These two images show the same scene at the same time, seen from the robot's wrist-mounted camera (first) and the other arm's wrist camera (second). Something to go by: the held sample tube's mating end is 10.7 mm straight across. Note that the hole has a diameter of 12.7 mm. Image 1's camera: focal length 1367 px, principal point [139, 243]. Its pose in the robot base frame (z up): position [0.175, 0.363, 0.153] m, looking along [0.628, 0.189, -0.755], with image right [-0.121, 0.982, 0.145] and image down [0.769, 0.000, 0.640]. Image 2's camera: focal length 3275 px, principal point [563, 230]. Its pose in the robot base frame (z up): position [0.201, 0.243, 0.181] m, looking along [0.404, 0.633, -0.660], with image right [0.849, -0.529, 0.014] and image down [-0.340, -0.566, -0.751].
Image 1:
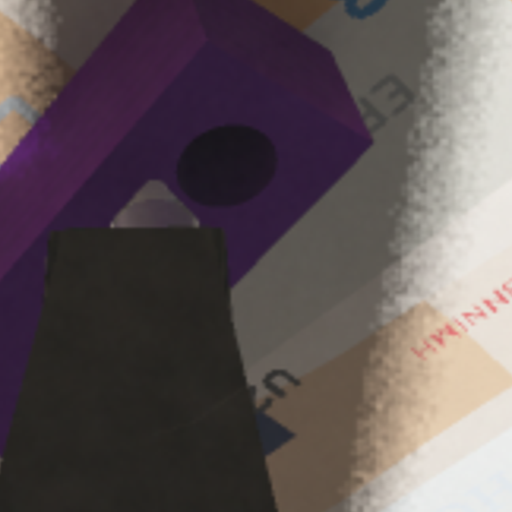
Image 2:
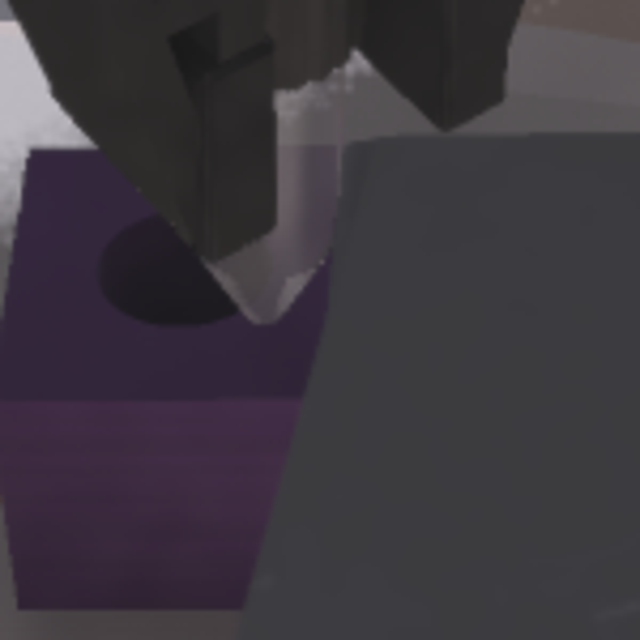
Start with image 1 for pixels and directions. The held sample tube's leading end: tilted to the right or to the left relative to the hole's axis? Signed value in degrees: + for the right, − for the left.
+7.4

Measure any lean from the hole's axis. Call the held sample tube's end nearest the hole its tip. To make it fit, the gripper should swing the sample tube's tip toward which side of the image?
Left

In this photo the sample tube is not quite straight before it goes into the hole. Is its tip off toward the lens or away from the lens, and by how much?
Away from the lens, 5.0°

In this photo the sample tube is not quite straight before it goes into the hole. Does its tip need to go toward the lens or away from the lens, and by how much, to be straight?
Toward the lens, 5.0°
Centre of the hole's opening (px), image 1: [226, 167]
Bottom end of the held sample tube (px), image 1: [154, 188]
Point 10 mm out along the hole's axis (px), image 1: [243, 217]
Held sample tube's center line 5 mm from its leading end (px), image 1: [154, 213]
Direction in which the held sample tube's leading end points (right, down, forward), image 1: [0.00, -0.61, 0.80]
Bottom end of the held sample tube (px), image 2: [263, 309]
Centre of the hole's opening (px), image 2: [184, 267]
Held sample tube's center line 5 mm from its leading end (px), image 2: [263, 264]
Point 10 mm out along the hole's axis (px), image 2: [176, 161]
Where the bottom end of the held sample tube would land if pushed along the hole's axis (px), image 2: [265, 334]
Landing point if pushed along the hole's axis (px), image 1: [151, 176]

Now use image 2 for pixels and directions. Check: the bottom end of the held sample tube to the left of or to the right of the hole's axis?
Right

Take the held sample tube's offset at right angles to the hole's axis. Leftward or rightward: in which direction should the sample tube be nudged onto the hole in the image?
Leftward
